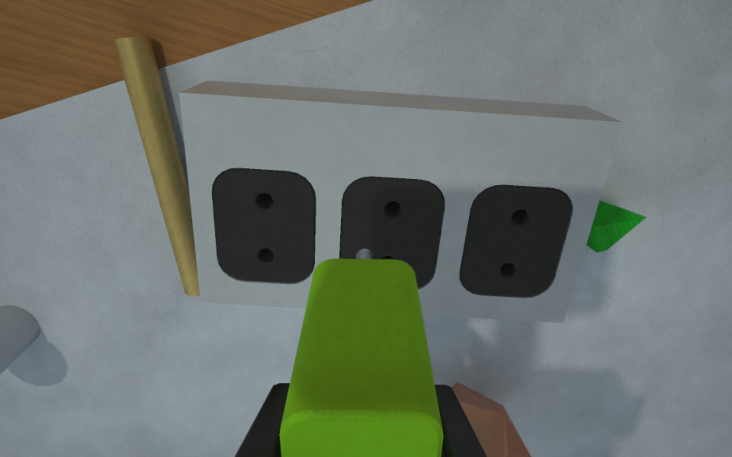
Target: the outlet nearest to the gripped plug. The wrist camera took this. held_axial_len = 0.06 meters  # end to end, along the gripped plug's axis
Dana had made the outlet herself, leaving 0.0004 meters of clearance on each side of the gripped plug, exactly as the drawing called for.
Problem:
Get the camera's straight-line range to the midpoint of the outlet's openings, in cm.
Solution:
14.7 cm
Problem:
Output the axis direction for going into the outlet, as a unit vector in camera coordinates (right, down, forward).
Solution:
[0.01, -0.42, 0.91]
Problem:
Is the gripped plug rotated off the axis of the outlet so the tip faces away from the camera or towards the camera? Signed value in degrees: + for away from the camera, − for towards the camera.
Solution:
0
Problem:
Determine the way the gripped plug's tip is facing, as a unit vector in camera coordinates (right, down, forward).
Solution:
[0.01, -0.42, 0.91]
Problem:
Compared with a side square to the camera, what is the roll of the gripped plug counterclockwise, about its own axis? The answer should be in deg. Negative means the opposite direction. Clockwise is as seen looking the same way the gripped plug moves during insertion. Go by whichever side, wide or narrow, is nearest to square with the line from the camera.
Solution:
0
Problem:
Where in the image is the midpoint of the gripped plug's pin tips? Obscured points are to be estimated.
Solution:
[364, 286]
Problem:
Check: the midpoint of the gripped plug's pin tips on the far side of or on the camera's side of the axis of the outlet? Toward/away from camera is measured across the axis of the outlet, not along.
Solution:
far side
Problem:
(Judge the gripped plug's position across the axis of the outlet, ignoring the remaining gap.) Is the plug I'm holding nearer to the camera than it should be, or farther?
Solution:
It's farther than it should be.
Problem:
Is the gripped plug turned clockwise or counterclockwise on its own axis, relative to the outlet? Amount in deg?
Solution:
3° counterclockwise
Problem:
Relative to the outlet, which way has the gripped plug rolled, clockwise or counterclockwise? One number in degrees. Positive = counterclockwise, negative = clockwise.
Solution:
3
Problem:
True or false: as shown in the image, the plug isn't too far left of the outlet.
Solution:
False
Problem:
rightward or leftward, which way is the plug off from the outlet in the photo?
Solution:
leftward
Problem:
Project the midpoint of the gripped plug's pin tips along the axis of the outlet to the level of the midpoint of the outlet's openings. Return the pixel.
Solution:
[365, 242]
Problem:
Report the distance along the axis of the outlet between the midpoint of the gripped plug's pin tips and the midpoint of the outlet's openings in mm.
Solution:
26.5 mm
